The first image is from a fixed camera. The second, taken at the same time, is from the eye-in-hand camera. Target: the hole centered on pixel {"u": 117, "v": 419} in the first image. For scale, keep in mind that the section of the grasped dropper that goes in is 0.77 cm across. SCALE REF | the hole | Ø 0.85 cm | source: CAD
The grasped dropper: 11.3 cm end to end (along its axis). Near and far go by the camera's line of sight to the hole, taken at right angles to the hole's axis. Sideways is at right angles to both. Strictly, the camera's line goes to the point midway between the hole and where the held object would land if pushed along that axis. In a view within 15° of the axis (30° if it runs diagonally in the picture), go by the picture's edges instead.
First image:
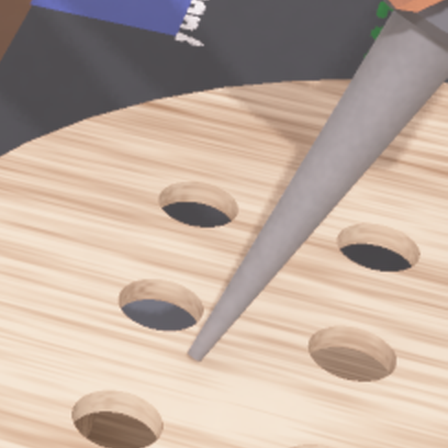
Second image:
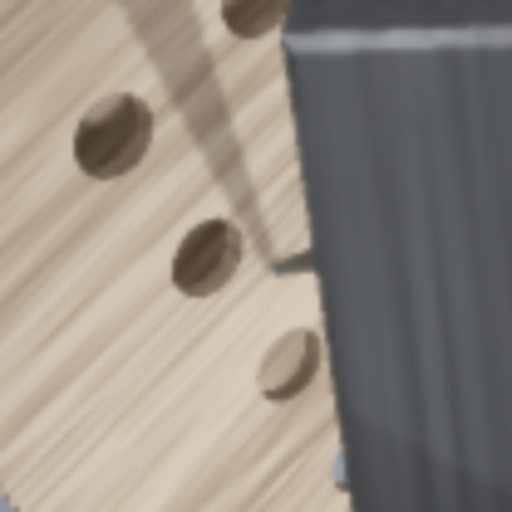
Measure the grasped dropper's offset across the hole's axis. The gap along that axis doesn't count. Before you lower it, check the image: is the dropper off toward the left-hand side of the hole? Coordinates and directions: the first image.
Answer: No

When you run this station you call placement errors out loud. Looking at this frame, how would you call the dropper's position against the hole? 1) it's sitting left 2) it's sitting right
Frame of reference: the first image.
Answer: 2

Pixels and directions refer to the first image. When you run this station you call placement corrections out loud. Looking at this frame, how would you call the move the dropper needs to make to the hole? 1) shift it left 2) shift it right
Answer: 1

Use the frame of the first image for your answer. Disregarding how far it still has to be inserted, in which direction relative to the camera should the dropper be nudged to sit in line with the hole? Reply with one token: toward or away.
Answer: toward

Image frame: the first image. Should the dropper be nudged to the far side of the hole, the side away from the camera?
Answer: No

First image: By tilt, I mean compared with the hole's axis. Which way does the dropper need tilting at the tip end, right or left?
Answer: Right

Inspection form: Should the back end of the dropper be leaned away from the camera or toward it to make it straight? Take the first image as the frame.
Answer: The back end should be leaned 23° toward the camera.

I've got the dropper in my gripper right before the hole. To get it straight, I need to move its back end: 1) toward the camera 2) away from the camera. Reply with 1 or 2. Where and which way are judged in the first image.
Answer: 1
